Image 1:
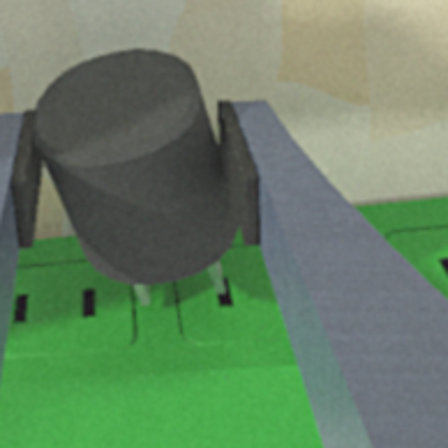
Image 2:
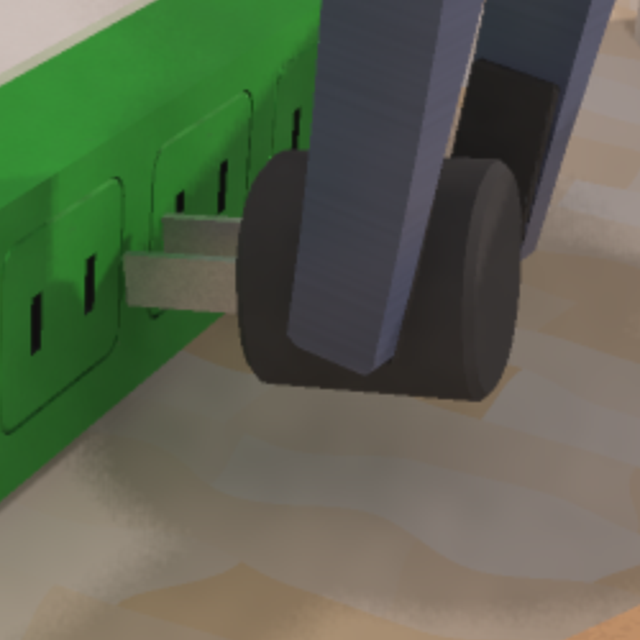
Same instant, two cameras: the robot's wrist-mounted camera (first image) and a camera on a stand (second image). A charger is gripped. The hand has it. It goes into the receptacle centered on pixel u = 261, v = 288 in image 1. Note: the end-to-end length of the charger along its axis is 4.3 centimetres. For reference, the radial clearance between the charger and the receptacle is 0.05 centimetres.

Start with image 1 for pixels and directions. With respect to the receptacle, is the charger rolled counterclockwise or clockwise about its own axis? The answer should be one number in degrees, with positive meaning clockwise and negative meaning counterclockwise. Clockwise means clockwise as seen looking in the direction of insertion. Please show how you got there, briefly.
Across its tip, its midline runs from (141, 292) to (223, 279)
Matched to the receptacle, that would run from (141, 292) to (223, 279)
So it's rolled about 0°
Answer: 0
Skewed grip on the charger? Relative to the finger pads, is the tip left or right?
right
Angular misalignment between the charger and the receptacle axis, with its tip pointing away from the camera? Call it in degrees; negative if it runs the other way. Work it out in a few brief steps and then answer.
Tip at (181, 285)
30 mm back along its center line: (134, 160)
If it were straight, that would be at (153, 142)
The difference has a component of 13.1 px toward the camera
At about 3.53 px/mm, that's 13.1 / 3.53 = 3.7 mm
Its back end leans asin(3.7 / 30) = 7° that way, so its tip points away from the camera
Answer: 7
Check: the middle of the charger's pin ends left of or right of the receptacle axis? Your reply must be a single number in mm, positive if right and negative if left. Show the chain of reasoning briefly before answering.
Tip at (181, 285), receptacle at (261, 288)
Gap along the axis ≈ 3.6 mm
Pushed straight in, it lands at (184, 301)
Its miss has a component of 78.6 px left
Scale that way ≈ 6.0 px/mm
Offset = 78.6 / 6.0 = 13.1 mm
Answer: -13.1
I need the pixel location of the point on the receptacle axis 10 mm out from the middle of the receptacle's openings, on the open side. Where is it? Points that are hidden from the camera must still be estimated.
(254, 243)
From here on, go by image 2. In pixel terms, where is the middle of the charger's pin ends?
(144, 258)
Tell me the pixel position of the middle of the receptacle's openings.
(63, 303)
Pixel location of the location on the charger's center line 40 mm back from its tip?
(475, 280)
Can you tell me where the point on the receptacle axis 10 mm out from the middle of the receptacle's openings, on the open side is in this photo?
(140, 323)
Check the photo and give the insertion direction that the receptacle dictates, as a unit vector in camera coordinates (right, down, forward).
[-0.89, -0.25, 0.38]
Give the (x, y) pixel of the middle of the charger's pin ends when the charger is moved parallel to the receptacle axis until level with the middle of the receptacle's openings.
(117, 251)
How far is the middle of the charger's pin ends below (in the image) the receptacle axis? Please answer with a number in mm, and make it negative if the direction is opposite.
-7.4
